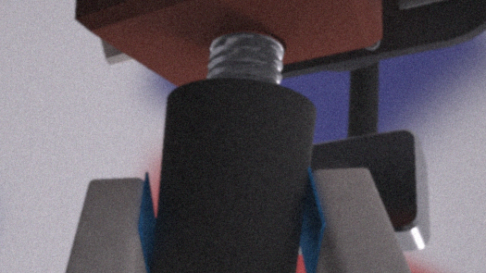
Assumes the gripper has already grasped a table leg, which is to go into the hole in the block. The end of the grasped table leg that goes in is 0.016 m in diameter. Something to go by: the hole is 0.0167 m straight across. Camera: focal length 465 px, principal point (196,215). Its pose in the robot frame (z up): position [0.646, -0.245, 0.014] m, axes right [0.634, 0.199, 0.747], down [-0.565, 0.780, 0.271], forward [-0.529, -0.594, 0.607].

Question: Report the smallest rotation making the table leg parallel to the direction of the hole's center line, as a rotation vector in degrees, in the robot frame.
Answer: [4, 3, -2]

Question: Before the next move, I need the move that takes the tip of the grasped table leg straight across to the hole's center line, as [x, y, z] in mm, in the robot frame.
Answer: [-1.3, -1.2, 2.0]

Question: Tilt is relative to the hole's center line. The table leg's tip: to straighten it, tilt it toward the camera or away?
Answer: Toward, by 2°.

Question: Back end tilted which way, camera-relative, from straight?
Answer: Toward the camera.

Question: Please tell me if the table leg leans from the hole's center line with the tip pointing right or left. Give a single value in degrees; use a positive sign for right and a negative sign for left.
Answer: 5

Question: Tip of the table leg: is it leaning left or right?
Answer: Right.

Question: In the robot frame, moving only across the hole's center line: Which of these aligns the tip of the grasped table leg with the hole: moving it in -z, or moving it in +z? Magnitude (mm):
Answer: +z, 2.0 mm

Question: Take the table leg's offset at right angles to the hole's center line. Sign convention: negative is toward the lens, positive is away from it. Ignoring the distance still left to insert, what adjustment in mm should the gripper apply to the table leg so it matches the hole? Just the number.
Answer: 2.7

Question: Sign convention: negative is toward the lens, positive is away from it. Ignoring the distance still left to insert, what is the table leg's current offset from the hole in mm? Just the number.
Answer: -2.7

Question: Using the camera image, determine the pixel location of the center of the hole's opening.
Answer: (247,49)

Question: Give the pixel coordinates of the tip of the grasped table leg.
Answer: (246,47)

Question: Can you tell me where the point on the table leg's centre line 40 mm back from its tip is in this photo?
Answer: (227,233)

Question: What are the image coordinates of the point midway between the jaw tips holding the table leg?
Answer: (227,203)

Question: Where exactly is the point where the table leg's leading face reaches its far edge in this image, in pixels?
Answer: (246,63)

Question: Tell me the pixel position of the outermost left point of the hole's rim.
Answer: (209,50)

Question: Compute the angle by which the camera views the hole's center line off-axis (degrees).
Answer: 64°

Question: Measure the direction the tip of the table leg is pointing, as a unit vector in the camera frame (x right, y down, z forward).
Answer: [0.11, -0.98, 0.14]

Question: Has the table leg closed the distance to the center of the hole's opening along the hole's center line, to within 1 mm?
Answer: Yes

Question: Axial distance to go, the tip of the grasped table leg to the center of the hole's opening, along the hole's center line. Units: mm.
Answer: 0.9 mm

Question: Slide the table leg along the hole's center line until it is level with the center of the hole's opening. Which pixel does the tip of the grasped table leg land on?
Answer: (247,43)

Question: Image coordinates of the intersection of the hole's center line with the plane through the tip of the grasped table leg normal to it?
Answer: (247,53)

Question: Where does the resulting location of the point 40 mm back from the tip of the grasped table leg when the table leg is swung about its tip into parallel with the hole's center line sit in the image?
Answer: (245,235)
